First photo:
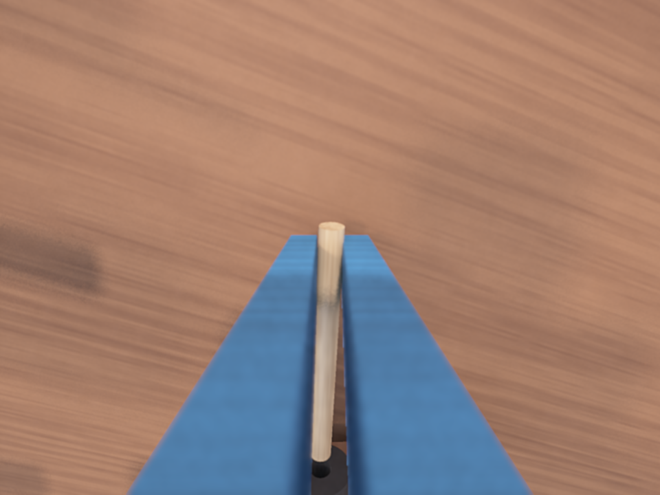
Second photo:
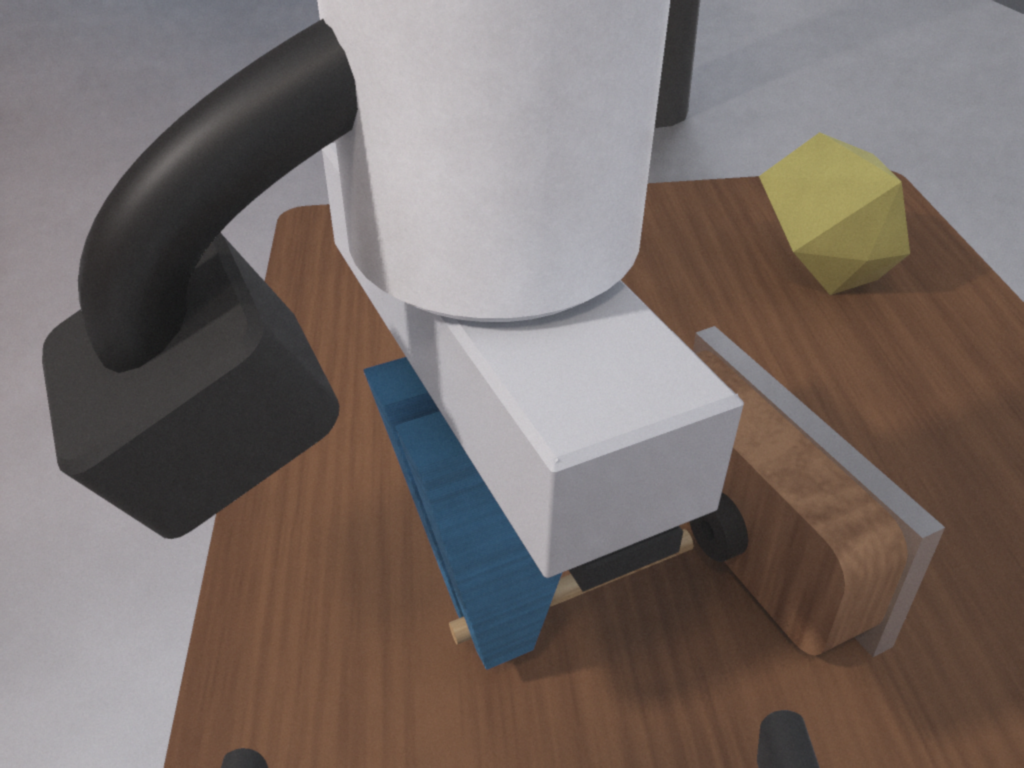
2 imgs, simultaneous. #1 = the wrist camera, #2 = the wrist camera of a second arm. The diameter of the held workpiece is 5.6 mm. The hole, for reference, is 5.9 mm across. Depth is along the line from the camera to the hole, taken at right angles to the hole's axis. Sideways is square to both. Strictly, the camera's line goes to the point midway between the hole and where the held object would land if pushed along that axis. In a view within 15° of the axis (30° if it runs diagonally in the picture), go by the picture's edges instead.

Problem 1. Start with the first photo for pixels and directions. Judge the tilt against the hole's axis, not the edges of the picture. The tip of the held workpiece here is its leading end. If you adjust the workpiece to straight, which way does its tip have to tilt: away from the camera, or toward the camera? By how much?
Away from the camera, 2 degrees

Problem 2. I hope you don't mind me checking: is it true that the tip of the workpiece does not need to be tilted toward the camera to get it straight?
Yes

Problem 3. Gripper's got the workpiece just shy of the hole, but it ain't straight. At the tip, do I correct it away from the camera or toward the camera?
Away

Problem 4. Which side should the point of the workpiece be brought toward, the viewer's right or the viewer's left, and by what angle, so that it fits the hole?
The viewer's right, 3°

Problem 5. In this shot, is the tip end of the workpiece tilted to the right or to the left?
It's tilted to the left.
